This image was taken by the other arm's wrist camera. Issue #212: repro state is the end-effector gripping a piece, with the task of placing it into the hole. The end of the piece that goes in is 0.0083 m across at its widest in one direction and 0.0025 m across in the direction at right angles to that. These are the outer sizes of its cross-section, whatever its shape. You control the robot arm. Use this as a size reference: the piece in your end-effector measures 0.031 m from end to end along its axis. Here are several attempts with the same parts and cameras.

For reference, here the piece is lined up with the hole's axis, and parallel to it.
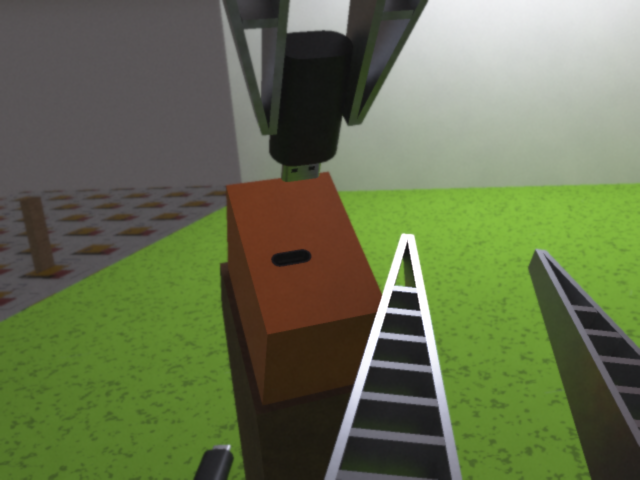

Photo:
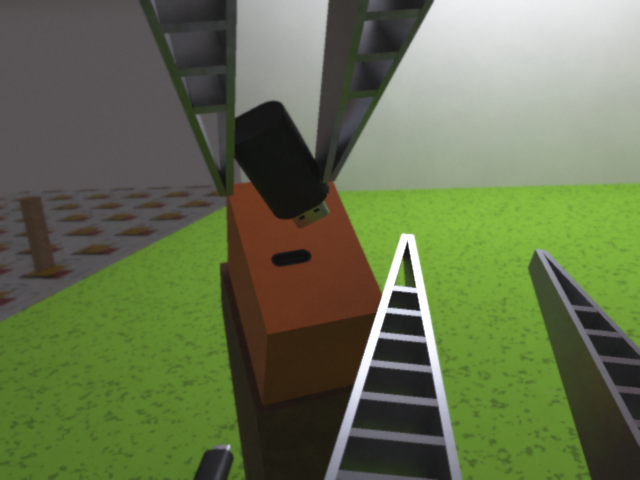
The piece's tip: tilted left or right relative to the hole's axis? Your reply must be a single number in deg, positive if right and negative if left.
27
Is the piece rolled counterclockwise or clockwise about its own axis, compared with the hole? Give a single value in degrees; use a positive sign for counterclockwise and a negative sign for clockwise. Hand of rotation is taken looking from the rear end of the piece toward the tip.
0
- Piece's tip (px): [313, 219]

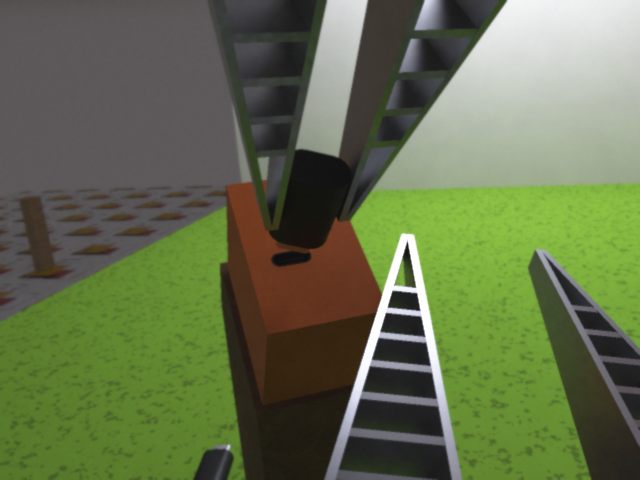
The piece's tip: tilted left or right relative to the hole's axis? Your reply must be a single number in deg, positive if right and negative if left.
-6
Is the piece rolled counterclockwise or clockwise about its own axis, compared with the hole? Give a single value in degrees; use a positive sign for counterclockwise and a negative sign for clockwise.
-23
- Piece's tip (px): [292, 246]

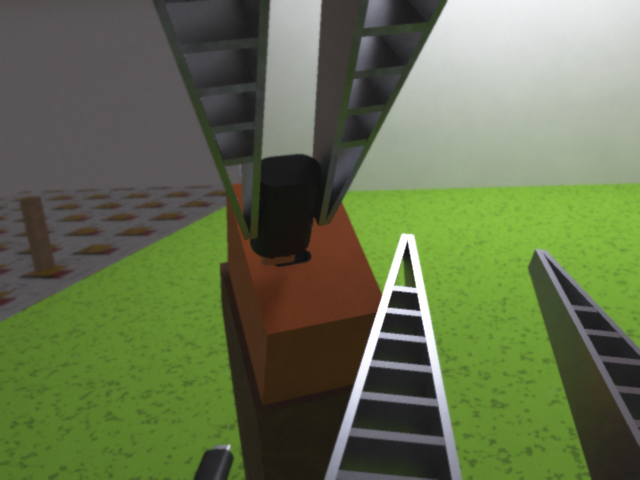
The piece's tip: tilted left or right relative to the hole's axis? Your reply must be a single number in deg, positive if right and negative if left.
-1
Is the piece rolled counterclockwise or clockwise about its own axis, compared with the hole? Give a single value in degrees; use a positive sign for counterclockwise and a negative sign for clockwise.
-1
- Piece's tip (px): [277, 260]

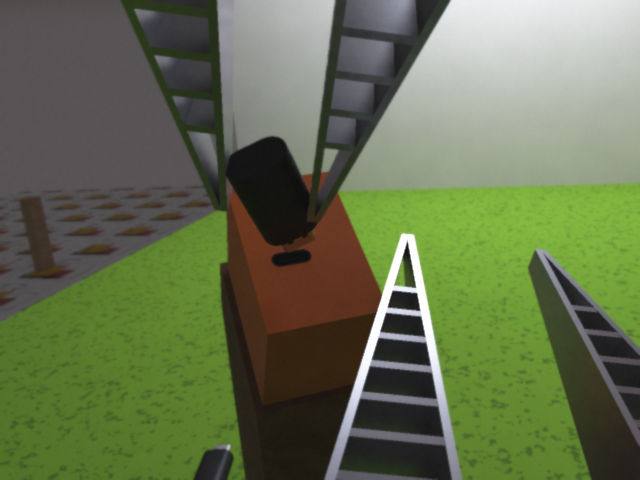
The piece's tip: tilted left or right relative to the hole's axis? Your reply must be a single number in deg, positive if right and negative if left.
21
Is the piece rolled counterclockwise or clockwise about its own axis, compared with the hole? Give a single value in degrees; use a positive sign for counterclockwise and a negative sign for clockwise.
4
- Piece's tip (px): [300, 243]

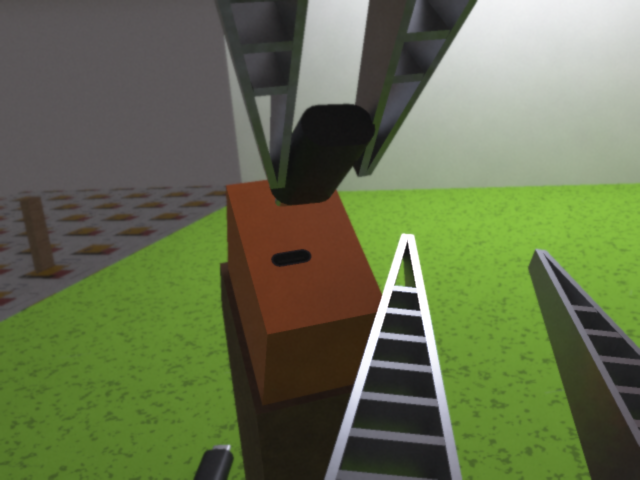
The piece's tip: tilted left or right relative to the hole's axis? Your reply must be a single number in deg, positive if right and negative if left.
-12
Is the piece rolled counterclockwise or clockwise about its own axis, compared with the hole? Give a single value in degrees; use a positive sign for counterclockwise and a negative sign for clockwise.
0
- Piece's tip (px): [293, 200]

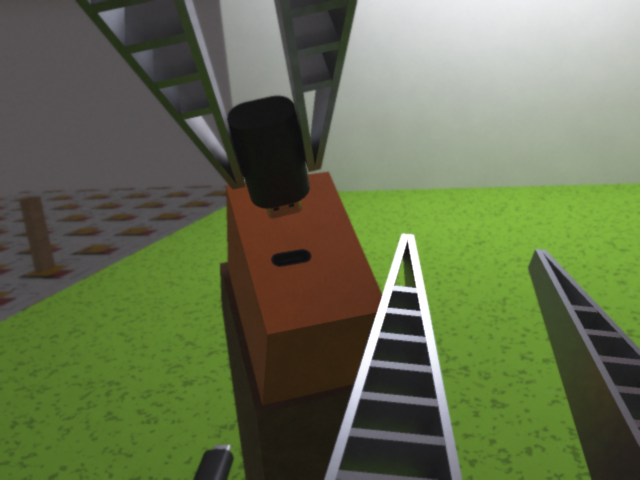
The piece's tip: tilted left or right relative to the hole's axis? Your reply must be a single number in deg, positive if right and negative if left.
12
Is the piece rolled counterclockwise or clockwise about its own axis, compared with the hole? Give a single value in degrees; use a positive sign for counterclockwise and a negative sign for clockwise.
-5
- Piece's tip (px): [285, 212]
